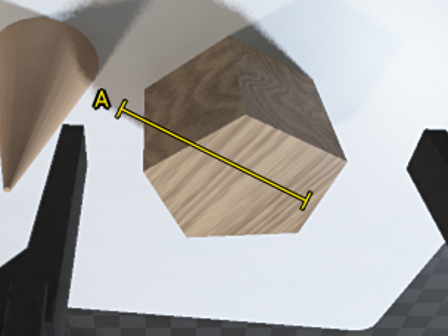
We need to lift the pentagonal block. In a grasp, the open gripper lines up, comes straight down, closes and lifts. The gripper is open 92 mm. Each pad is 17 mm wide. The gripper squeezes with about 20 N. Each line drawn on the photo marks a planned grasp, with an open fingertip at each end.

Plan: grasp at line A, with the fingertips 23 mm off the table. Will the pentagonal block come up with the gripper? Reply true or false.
true
